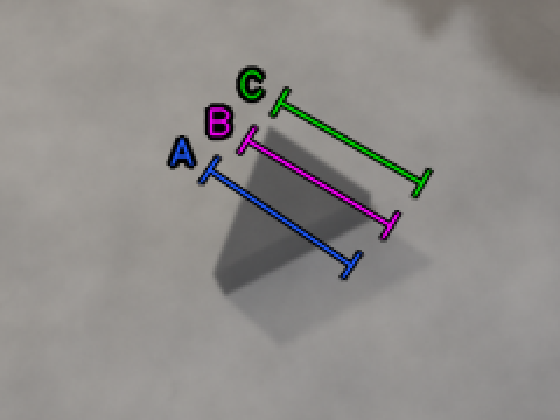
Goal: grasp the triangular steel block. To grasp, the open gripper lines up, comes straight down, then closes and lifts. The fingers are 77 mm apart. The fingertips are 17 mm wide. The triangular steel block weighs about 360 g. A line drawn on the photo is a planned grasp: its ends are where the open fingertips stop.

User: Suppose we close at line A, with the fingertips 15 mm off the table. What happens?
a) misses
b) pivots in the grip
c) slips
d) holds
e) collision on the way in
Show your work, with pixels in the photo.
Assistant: Open fingertips: (209, 170) and (351, 265)
Way in: clear.
The fingers overlap it by 10 mm from their tips.
Width at the pads: 39 mm
Once gripped, the pads press on it about 25° from head-on.
Weight: about 360 g
Center of mass: (288, 208), 6 mm horizontally from the middle of where it's gripped
The pads can hold that.
Answer: d
